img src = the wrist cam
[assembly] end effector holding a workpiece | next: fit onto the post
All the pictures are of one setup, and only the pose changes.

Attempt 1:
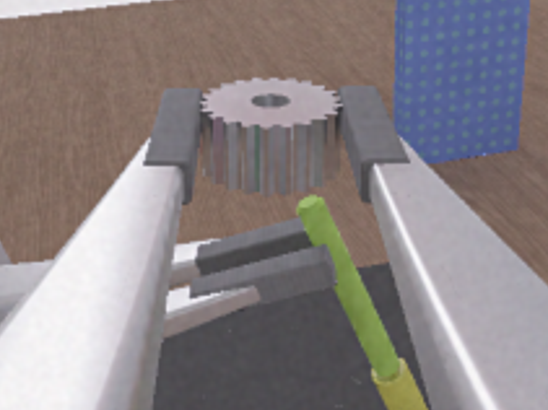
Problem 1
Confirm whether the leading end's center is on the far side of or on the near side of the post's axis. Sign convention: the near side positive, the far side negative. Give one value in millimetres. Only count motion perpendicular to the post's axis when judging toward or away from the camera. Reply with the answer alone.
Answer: 31.7
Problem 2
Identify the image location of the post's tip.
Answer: (308, 201)
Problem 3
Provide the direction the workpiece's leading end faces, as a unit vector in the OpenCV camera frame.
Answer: [0.02, 0.95, 0.31]

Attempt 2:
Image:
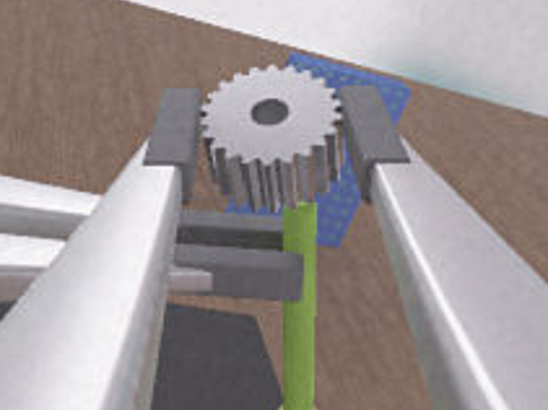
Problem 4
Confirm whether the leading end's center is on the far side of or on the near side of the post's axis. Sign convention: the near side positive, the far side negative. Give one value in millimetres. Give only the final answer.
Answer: 1.3
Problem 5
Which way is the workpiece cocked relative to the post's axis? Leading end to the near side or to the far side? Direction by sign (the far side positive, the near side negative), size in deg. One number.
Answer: 23
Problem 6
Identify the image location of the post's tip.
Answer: (299, 200)
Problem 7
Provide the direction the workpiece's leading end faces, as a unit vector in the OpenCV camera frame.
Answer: [0.13, 0.75, 0.65]

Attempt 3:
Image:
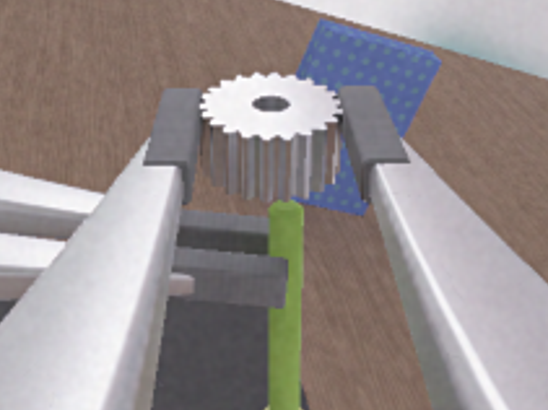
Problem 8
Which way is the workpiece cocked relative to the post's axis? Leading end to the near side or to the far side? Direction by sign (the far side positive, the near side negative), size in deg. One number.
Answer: 4
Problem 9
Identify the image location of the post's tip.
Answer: (286, 204)
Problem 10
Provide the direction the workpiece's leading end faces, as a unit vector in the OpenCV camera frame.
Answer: [0.01, 0.91, 0.42]

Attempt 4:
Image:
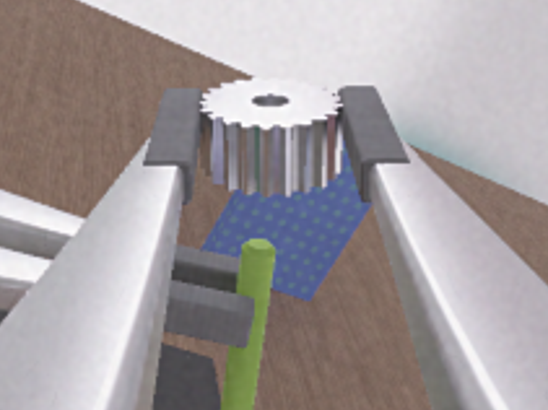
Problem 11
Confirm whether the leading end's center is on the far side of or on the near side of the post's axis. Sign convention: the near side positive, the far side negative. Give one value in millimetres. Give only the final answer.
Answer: -0.2
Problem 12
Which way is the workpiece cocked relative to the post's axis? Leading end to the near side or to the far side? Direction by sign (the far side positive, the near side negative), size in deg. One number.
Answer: 3
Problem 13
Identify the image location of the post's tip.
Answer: (259, 243)
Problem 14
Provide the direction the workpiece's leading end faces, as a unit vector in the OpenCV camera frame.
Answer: [0.02, 0.95, 0.31]

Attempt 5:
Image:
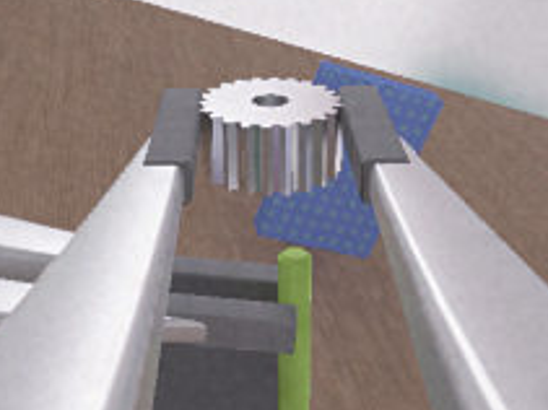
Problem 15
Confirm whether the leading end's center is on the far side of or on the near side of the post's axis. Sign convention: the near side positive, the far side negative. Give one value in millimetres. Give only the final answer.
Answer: 5.1
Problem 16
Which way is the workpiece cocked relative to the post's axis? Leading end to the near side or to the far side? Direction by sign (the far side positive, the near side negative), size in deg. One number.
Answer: 0
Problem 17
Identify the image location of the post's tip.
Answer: (294, 252)
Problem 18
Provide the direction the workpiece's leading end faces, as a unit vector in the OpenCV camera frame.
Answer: [0.03, 0.95, 0.31]
